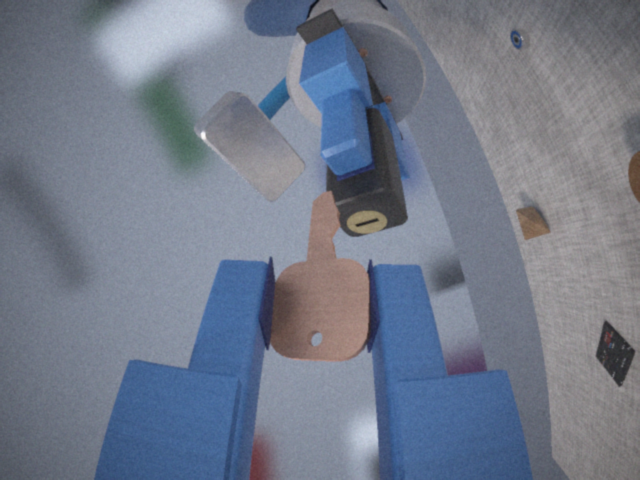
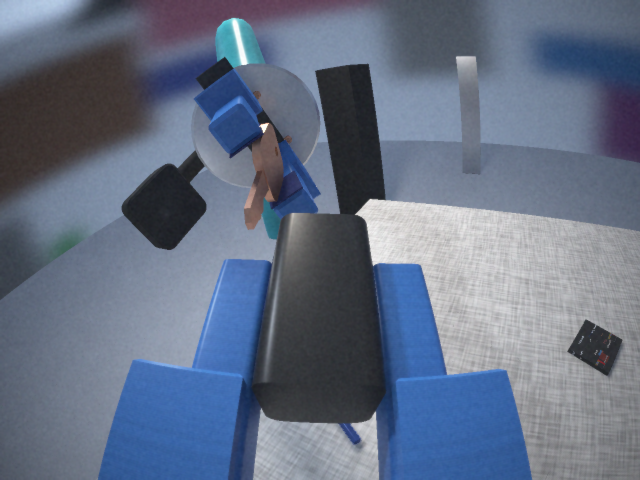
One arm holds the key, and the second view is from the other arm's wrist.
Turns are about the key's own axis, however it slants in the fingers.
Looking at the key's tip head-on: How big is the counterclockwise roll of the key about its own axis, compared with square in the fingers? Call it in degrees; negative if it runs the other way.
-21.1
